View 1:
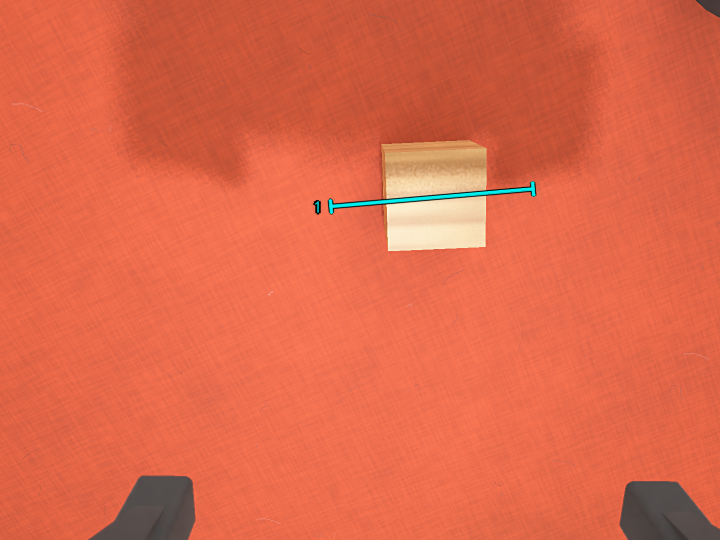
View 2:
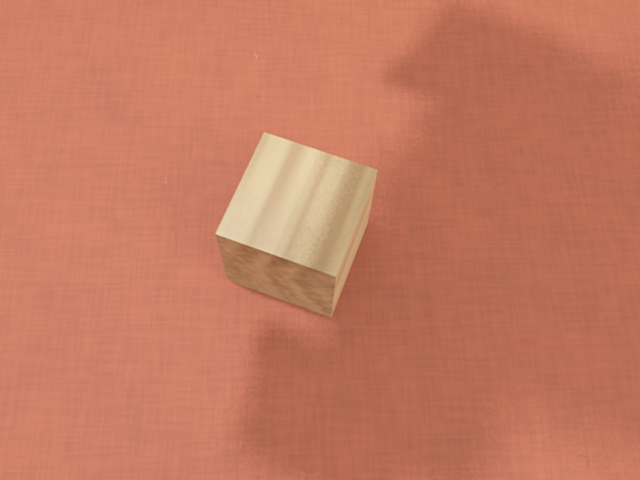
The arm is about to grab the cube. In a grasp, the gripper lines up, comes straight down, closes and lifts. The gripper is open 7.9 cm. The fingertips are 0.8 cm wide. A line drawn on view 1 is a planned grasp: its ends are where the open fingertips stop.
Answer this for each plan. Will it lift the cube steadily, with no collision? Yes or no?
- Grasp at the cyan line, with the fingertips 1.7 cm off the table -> Yes
